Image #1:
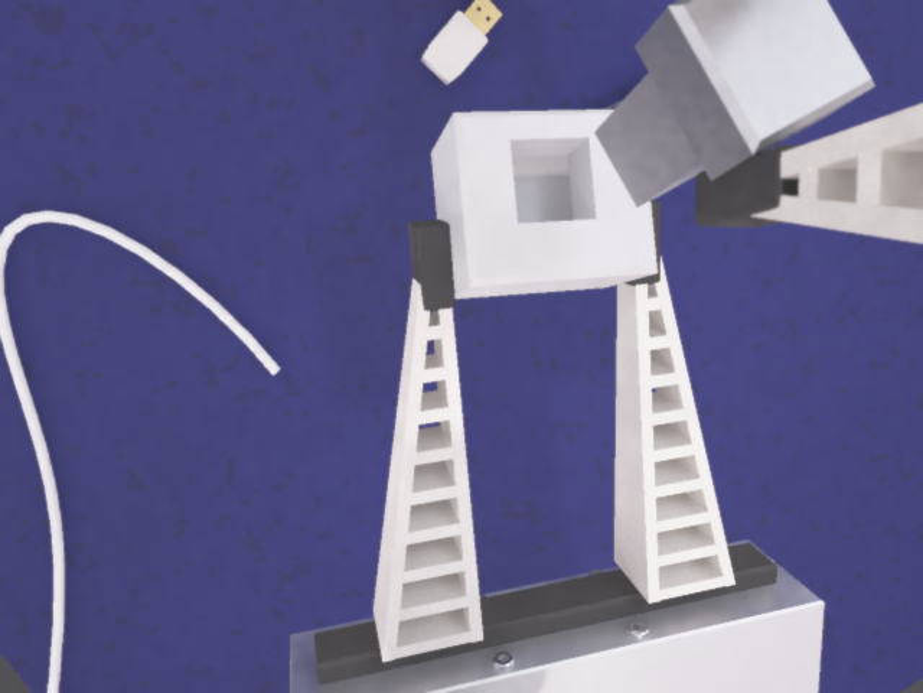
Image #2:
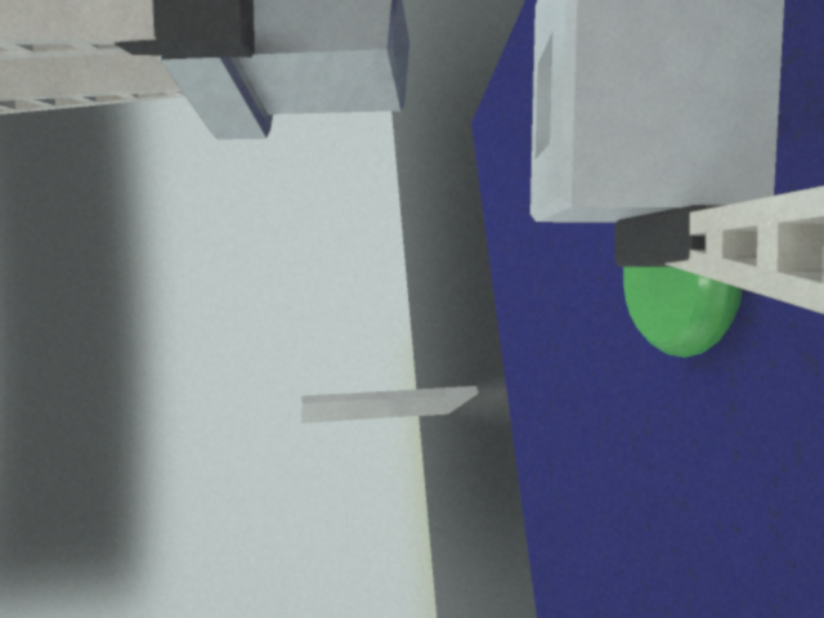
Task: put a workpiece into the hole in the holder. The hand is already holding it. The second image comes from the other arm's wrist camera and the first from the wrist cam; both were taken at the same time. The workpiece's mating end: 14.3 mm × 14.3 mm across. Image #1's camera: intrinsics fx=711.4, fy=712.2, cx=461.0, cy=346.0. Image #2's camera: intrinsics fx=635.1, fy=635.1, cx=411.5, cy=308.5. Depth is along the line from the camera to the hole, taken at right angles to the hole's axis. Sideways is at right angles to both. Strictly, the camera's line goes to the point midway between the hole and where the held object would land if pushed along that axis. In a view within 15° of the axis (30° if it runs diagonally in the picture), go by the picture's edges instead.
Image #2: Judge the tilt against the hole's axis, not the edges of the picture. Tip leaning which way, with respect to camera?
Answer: Toward the camera.
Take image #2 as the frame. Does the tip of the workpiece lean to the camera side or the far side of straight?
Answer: It leans to the camera side, by 4.6°.
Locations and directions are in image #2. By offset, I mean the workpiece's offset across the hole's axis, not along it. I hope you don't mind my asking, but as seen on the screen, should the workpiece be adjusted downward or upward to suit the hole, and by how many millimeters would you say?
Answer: Downward, 8.5 mm
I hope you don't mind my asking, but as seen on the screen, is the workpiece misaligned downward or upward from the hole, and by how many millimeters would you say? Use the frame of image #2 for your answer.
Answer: Upward, 8.5 mm
